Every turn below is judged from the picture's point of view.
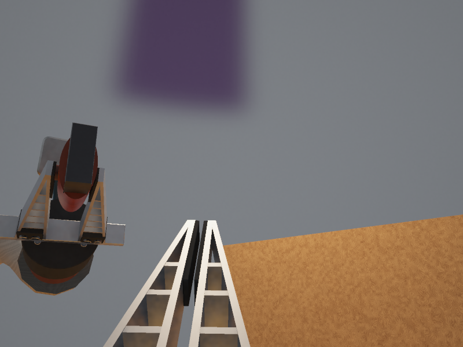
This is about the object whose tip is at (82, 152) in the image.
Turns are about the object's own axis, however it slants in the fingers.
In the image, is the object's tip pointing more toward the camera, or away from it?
Toward
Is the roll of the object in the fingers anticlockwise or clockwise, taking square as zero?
Anticlockwise
